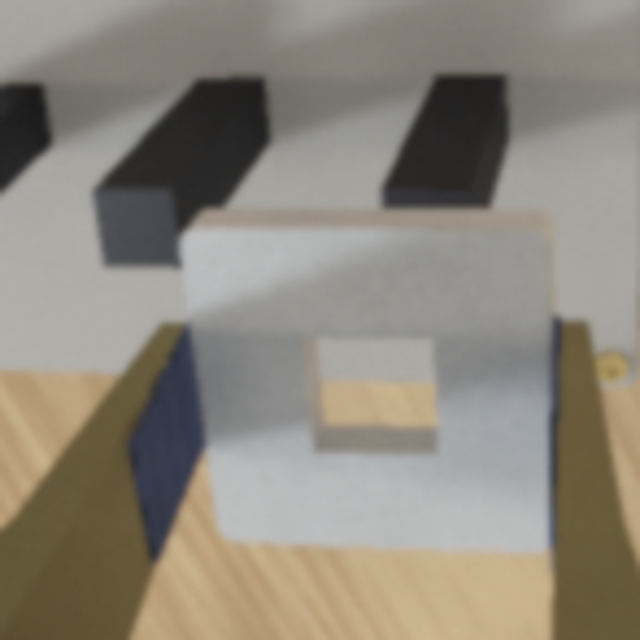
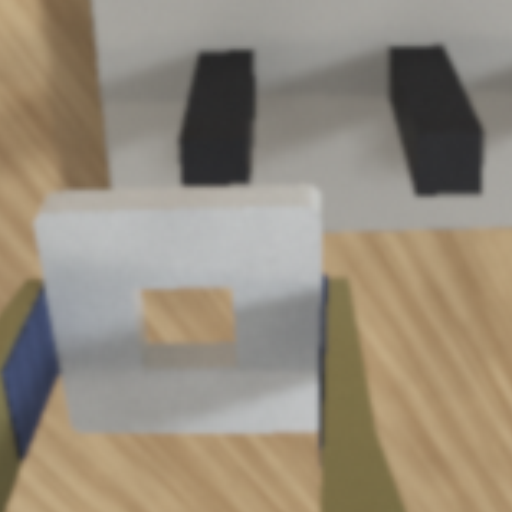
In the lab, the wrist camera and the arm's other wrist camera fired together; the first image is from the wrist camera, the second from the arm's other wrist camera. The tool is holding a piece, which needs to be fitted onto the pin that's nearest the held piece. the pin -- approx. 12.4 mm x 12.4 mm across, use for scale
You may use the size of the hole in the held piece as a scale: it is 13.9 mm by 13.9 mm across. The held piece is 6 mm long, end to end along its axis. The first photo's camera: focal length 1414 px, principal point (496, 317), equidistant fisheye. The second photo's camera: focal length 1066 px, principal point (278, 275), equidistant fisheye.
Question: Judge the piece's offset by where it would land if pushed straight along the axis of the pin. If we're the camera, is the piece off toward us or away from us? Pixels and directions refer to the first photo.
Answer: toward us
